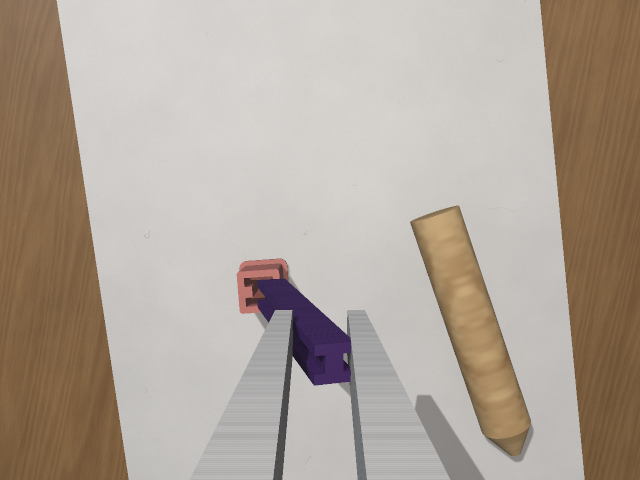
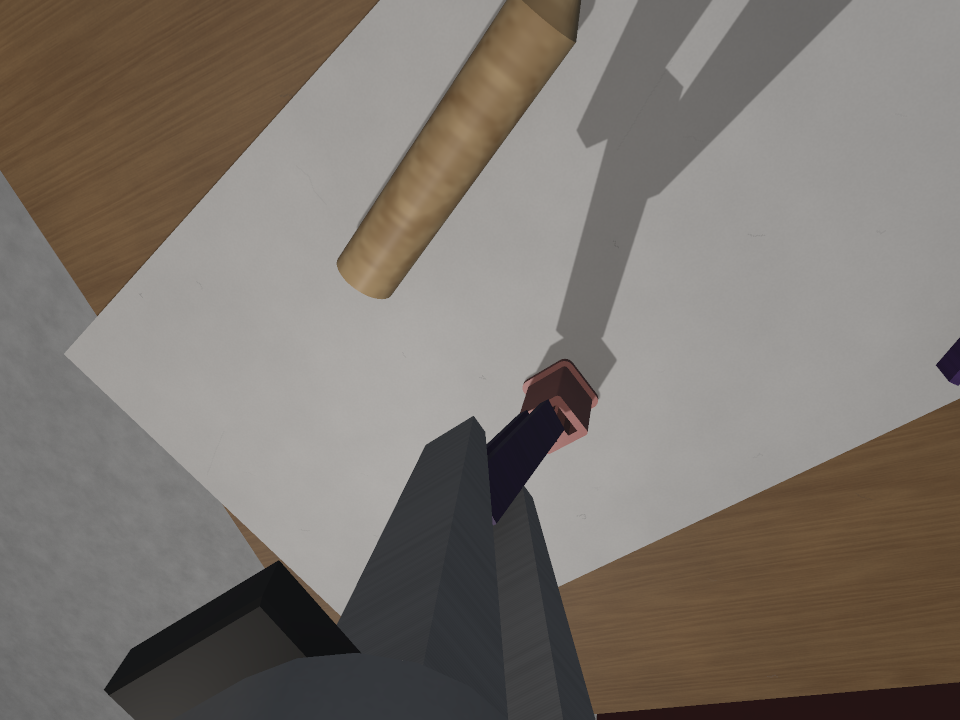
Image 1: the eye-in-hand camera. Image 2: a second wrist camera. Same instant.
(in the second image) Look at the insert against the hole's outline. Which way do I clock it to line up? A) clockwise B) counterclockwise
B
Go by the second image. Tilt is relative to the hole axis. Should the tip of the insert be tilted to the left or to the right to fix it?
The tip should be tilted to the left.
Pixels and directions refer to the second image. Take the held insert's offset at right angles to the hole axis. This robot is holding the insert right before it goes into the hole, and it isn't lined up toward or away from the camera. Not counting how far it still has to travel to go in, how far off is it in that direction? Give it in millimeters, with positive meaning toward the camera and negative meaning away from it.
+3.7 mm
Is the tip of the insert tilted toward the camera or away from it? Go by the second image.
away
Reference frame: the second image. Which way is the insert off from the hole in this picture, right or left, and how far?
Left, 3.8 mm
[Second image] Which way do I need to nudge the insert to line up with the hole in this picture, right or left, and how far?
Right, 3.8 mm
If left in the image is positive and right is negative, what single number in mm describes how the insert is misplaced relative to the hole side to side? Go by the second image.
+3.8 mm
